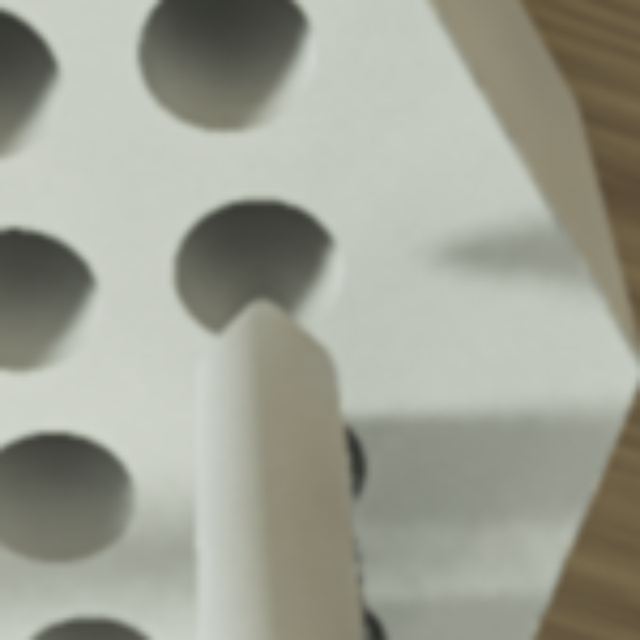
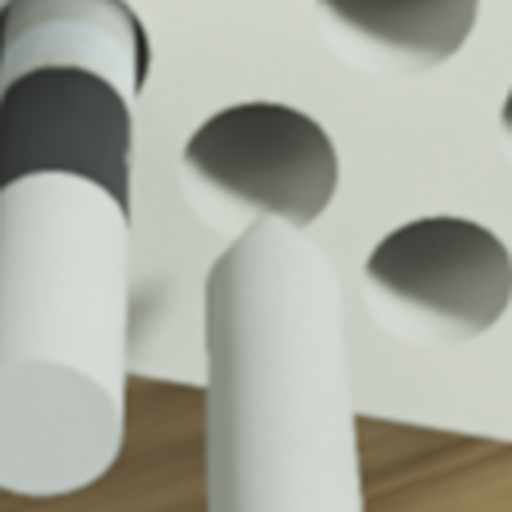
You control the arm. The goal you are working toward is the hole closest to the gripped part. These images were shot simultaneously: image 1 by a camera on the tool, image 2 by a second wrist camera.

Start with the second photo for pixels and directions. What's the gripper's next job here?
It's lined up and straight, so push it straight in.
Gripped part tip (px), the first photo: (262, 315)
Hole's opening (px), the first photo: (257, 272)
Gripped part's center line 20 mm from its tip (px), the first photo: (271, 468)
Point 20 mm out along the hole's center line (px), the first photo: (266, 416)
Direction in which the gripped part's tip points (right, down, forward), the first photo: [-0.05, -0.57, 0.82]
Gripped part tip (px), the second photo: (269, 227)
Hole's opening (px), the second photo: (259, 171)
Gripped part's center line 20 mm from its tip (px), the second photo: (276, 367)
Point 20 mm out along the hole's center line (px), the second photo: (265, 302)
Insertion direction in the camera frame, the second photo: [-0.05, -0.57, 0.82]
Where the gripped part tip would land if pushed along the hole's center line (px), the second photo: (266, 179)
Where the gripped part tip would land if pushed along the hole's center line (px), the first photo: (259, 262)
